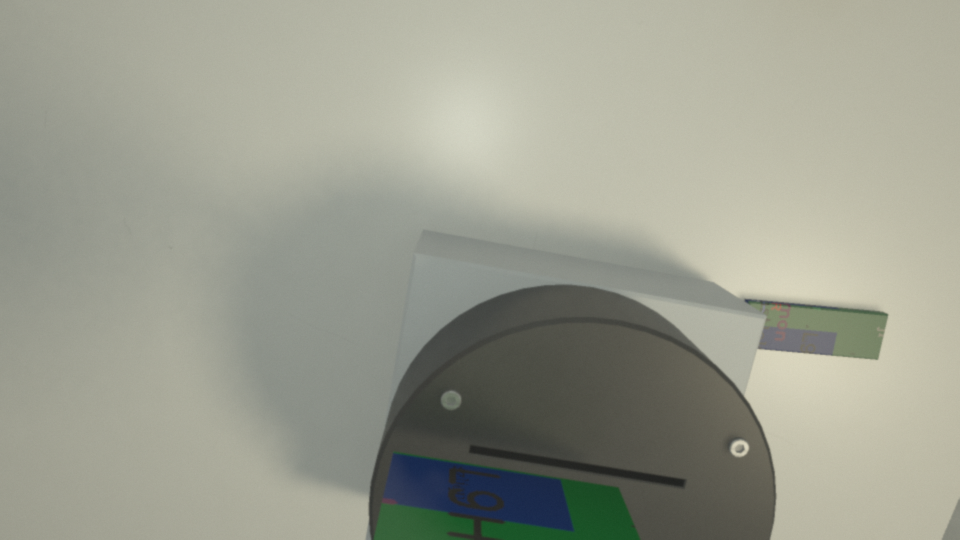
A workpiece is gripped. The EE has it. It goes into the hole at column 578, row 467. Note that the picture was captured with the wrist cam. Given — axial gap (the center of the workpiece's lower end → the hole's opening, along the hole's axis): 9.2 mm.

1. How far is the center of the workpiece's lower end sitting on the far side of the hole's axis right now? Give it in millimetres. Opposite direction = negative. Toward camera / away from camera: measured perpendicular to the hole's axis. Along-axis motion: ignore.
-8.0

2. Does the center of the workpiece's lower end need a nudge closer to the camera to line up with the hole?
No

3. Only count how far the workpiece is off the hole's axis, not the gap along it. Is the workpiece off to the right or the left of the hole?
It's off to the left.
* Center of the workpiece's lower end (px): (506, 470)
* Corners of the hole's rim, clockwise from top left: (471, 446), (684, 480), (682, 487), (470, 453)
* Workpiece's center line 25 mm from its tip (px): (513, 530)
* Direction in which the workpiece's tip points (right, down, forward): [-0.03, -0.21, 0.98]
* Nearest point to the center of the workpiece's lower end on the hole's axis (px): (584, 485)
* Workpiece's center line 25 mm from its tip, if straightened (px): (513, 530)
